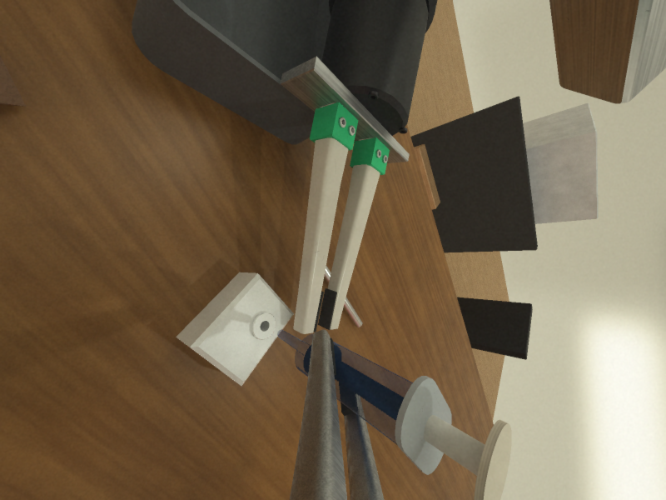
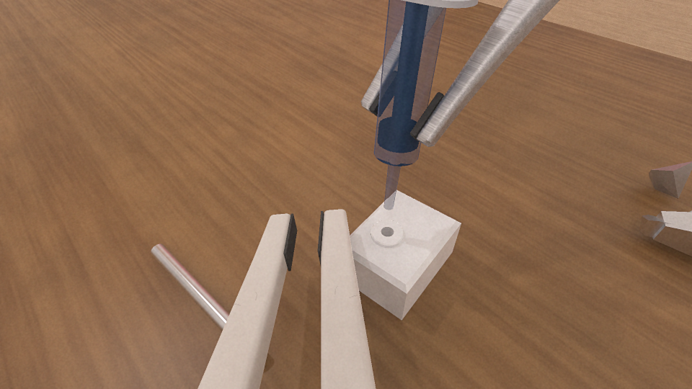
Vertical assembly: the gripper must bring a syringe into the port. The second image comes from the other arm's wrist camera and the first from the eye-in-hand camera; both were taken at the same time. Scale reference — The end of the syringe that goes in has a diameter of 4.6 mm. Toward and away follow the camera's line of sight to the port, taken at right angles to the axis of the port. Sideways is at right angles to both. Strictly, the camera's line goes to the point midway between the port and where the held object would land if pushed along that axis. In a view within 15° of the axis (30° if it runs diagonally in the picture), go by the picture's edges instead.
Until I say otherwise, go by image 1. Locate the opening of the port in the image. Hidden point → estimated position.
(264, 326)
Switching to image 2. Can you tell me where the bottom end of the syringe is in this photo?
(388, 206)
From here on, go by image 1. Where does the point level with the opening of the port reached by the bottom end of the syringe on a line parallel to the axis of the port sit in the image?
(265, 328)
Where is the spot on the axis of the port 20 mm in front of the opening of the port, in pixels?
(288, 333)
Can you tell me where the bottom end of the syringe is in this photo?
(280, 333)
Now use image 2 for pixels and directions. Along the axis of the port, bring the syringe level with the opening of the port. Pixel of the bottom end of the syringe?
(386, 229)
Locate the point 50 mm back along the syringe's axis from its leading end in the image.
(406, 79)
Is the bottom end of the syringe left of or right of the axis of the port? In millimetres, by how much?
left, 0.5 mm
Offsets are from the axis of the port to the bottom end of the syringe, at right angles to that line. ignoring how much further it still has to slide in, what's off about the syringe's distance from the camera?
it's too far
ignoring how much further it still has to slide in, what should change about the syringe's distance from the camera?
make it closer
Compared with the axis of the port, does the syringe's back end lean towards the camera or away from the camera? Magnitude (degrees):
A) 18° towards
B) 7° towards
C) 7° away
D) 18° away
C
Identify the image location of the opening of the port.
(387, 231)
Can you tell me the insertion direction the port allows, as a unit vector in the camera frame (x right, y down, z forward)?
[0.01, 0.70, 0.71]
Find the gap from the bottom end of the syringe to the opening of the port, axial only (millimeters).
13.7 mm
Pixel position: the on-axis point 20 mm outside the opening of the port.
(390, 197)
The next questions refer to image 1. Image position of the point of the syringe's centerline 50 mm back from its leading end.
(359, 383)
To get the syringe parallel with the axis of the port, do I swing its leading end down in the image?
yes
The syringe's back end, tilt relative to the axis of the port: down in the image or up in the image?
down
